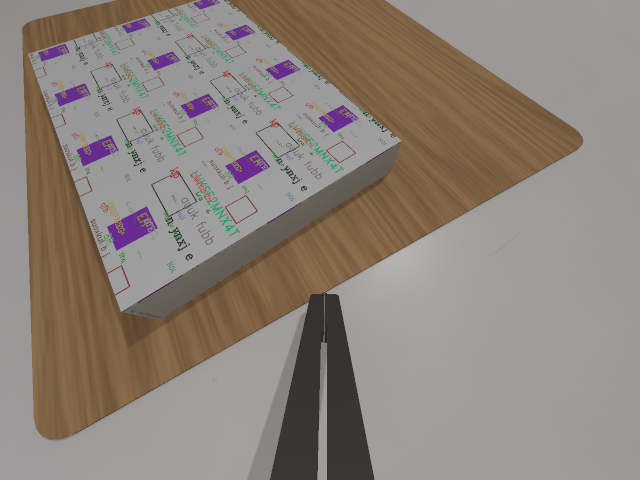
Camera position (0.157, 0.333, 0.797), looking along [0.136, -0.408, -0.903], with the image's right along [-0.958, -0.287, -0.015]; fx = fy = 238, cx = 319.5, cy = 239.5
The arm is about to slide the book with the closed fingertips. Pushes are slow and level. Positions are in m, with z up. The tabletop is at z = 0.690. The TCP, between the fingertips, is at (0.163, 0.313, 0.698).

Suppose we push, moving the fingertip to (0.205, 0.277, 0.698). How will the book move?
It slides along with almost no turn.

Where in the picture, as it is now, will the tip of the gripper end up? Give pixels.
(263, 204)

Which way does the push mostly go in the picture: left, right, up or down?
up

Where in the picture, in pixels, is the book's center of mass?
(198, 109)

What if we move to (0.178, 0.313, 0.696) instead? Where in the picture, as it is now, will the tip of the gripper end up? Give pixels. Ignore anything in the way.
(291, 289)
